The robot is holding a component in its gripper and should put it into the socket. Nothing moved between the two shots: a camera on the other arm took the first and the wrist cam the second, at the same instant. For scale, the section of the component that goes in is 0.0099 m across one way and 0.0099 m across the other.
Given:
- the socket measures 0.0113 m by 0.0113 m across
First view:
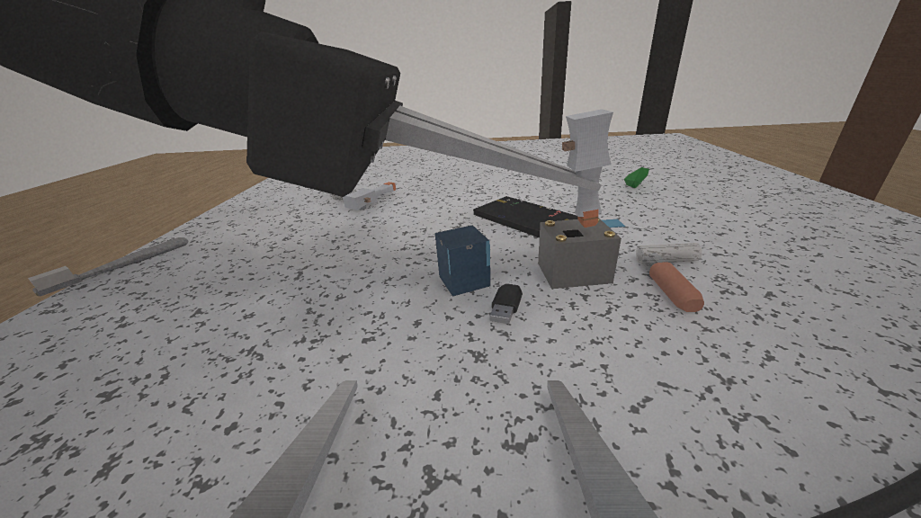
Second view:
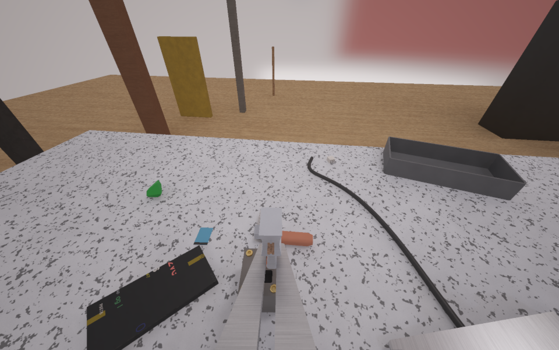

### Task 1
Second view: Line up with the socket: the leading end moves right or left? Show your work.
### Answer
Leading end at (272, 263), socket at (266, 276)
Gap along the axis ≈ 8.5 mm
Pushed straight in, it lands at (272, 268)
Its miss has a component of 7.0 px right
Scale that way ≈ 1.11 px/mm
Offset = 7.0 / 1.11 = 6.3 mm
Answer: Left
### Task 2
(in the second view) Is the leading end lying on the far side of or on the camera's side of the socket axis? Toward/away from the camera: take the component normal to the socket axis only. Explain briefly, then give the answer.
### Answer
The second view: leading end at (272, 263), socket at (266, 276)
The first view: leading end at (587, 224), socket at (572, 233)
Let g be the gap along the axis, d the offset away from the second view's camera, and s the offset to the right in the second view
s ≈ 6.3 mm
In the second view it looks 9.4 mm out along the axis: 0.44 g + 0.9 d - 0.03 s = 9.4
In the first view it looks 6.7 mm out along the axis: 0.91 g + 0.19 d - 0.37 s = 6.7
Solving: g = 8.6 mm, d = 6.5 mm
Answer: Far side
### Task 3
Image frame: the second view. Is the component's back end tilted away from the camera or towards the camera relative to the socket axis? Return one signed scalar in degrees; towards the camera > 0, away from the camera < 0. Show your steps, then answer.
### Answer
Leading end at (272, 263)
50 mm back along its center line: (271, 234)
If it were straight, that would be at (271, 227)
The difference has a component of 6.6 px towards the camera
At about 1.13 px/mm, that's 6.6 / 1.13 = 5.8 mm
Its back end leans asin(5.8 / 50) = 7° that way, so its leading end points away from the camera
Answer: 7
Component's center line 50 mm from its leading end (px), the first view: (588, 146)
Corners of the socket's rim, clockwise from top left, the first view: (562, 230), (578, 229), (584, 236), (567, 237)
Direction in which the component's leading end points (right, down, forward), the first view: [0.17, 0.85, 0.49]
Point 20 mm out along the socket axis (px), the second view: (265, 264)
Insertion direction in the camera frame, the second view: [0.00, 0.80, 0.60]
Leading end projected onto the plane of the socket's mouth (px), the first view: (586, 236)
